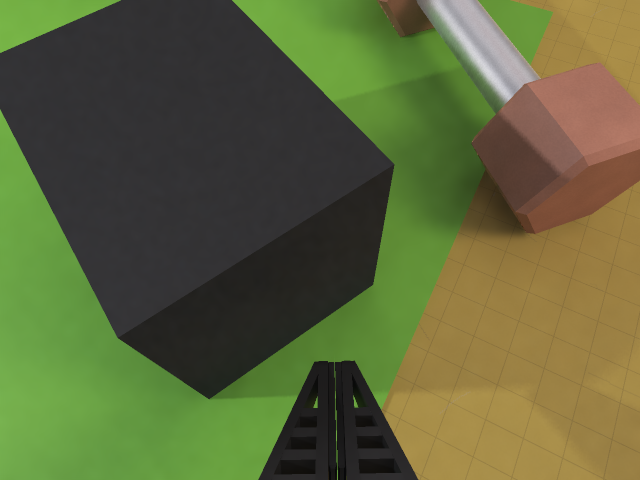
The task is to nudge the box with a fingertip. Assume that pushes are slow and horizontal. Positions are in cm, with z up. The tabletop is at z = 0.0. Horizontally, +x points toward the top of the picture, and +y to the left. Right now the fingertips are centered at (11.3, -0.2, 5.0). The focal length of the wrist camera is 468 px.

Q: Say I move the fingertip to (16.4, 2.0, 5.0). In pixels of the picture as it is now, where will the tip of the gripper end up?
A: (270, 226)

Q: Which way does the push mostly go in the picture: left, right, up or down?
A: up

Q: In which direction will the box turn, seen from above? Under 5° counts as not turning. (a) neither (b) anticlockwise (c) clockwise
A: b

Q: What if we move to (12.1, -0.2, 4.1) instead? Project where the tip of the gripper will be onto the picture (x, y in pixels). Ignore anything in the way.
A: (334, 353)

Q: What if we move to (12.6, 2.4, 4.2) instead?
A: (255, 337)

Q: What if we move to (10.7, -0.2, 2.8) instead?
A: (335, 401)

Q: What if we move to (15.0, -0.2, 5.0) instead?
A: (333, 260)

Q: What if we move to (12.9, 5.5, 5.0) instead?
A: (157, 321)

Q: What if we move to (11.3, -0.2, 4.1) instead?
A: (335, 377)

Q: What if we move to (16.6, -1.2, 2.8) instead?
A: (357, 248)
